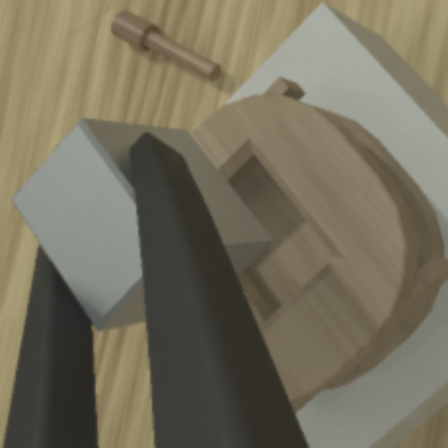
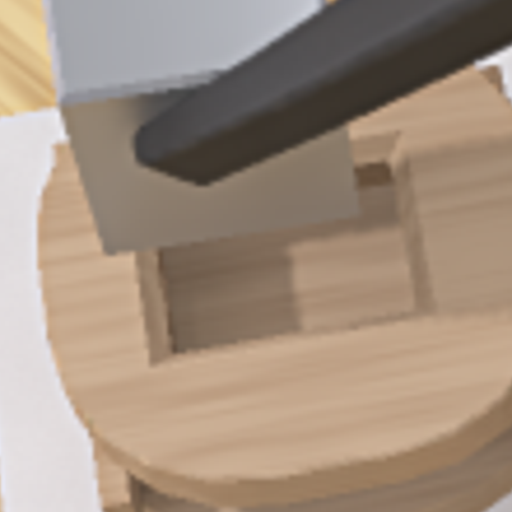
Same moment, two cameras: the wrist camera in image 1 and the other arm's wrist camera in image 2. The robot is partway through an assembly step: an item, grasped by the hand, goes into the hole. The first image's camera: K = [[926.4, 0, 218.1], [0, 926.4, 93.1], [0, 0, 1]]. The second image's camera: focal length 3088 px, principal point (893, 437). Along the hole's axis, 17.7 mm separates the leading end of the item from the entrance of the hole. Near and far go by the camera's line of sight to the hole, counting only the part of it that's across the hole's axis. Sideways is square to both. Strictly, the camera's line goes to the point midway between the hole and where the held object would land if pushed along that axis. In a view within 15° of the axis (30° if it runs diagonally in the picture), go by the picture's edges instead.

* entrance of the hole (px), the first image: (254, 235)
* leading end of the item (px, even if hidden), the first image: (197, 218)
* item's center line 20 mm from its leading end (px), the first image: (128, 221)
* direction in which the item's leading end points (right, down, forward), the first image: [0.49, 0.09, 0.87]
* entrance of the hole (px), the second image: (279, 246)
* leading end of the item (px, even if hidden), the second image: (221, 161)
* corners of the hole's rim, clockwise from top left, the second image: (145, 193), (386, 150), (414, 300), (168, 346)
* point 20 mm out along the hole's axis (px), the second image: (247, 149)
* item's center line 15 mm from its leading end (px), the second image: (204, 83)
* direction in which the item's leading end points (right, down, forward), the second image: [-0.09, 0.40, 0.91]
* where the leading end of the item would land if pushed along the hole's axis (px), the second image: (251, 247)
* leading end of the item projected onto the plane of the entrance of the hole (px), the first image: (247, 222)

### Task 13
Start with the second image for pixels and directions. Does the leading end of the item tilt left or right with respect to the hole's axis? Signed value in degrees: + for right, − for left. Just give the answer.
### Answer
-3.0

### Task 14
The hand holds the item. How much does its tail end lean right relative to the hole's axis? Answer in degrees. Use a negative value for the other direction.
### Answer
3.0

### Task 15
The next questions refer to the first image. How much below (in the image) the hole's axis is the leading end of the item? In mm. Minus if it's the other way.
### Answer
-2.4

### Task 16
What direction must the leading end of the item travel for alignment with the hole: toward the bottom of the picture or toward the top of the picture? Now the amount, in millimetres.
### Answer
2.4 mm down
